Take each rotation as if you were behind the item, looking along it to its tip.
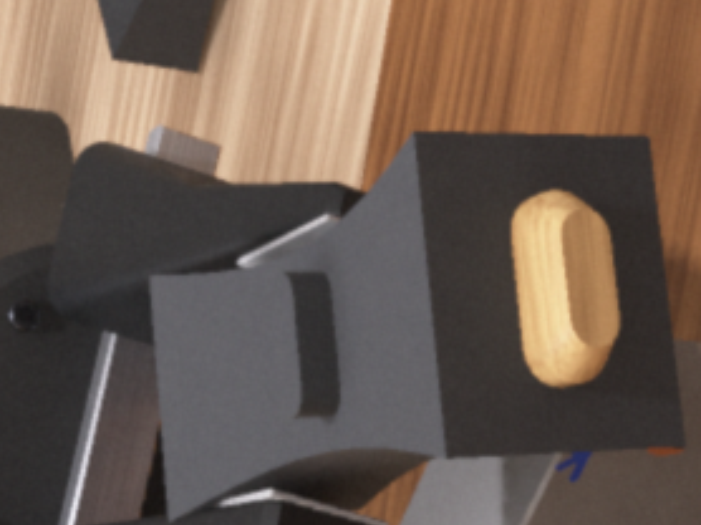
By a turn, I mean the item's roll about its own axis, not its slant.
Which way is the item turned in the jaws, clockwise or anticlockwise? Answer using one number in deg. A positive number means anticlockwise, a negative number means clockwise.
-18

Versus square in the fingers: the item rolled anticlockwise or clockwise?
clockwise
